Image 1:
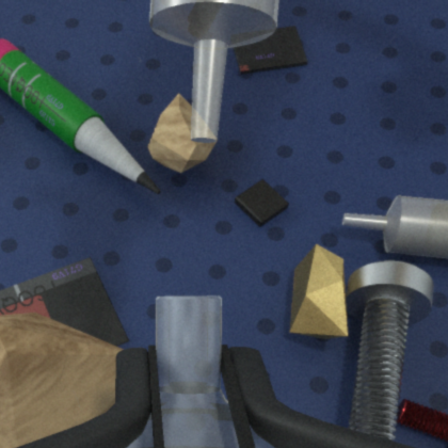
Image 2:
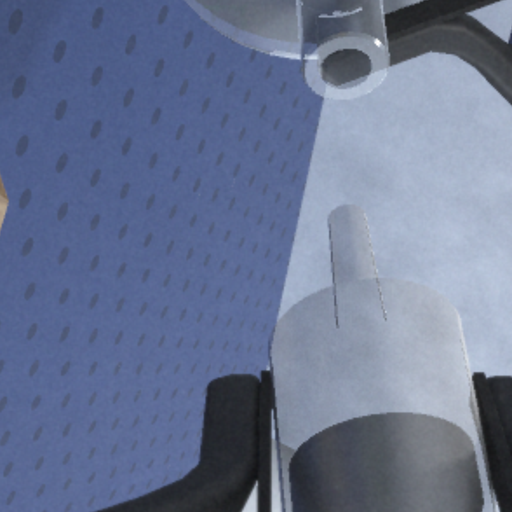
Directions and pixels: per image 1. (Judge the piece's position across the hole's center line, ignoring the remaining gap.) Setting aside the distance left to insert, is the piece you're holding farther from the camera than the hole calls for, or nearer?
Farther
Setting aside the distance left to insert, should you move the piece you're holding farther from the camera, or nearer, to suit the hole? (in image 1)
Nearer
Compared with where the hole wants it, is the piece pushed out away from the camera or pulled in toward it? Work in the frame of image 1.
Pushed out
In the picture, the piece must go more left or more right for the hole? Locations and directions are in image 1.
More left
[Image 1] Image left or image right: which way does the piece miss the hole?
Image right
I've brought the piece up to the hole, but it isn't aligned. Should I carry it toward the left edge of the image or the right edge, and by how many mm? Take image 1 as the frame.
The left edge, 2.6 mm
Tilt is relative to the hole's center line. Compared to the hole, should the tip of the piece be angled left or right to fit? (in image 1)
Right.
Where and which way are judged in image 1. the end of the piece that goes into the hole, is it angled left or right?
left
